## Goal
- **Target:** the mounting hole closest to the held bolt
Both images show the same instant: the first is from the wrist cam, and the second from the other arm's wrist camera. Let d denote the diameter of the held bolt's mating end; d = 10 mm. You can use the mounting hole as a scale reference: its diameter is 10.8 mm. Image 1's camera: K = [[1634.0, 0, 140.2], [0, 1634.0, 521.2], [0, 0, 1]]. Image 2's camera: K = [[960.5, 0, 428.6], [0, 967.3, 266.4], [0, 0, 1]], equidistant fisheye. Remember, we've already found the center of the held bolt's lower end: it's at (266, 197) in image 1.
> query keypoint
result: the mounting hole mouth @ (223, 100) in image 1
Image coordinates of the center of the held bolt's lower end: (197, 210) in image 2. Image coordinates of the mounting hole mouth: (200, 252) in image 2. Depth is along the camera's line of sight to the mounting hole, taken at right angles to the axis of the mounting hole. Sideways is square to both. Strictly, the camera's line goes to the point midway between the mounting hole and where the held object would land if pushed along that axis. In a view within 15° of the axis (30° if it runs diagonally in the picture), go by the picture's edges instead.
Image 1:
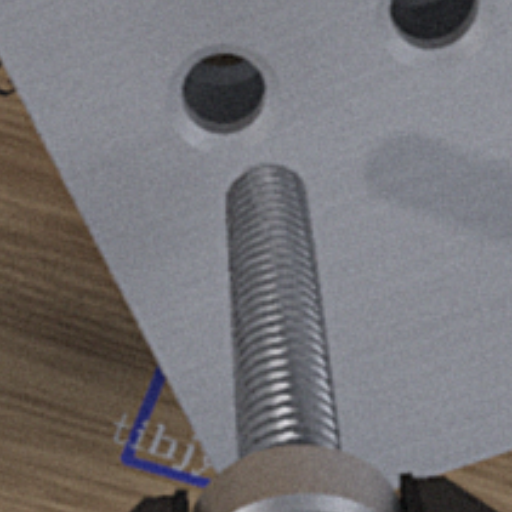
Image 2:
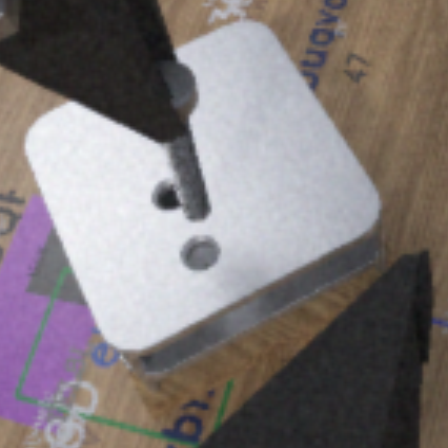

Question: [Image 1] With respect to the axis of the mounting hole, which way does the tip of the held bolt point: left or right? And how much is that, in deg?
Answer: left, 1°

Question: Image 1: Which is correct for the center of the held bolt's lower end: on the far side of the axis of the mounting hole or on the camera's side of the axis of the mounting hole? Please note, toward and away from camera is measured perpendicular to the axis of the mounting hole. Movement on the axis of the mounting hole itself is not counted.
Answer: far side

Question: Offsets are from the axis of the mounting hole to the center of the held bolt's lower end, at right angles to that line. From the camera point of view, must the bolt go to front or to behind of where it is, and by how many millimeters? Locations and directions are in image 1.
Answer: To front, 3.8 mm

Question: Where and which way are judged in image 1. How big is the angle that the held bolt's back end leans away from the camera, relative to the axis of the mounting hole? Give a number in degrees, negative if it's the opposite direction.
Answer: 4

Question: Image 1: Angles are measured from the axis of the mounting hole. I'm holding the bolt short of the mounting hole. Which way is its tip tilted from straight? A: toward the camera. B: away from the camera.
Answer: A
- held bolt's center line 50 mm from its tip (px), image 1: (290, 464)
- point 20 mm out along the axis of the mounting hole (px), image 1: (225, 169)
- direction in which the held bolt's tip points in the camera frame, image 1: [0.01, -0.65, 0.76]
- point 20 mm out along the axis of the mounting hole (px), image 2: (187, 224)
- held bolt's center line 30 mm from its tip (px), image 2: (182, 159)
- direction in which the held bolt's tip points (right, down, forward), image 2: [-0.05, 0.47, 0.88]
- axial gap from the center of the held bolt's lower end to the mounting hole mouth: 20.1 mm
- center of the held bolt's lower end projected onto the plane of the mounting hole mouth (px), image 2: (209, 239)
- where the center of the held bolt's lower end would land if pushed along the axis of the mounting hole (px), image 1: (262, 126)
